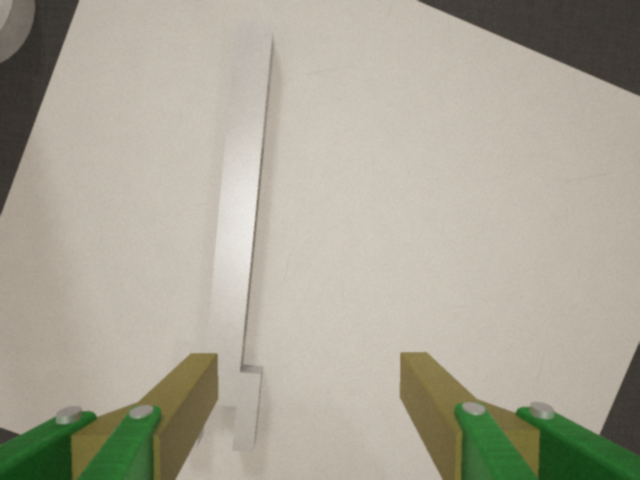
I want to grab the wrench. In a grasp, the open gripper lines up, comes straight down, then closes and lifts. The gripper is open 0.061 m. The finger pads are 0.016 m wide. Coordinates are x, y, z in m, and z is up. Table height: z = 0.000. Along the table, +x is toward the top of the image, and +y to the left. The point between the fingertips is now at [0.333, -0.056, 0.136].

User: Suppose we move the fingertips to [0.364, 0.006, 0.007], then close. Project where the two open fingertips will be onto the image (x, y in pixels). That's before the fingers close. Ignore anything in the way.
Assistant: [174, 253] and [264, 253]

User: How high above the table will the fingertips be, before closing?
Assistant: 0.007 m

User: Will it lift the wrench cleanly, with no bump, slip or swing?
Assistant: Yes.

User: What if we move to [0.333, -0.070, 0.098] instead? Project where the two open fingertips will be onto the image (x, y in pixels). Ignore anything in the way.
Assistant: [271, 340] and [409, 339]

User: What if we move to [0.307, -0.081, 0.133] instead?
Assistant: [294, 447] and [468, 444]

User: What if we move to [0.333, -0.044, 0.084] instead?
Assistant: [220, 332] and [348, 331]
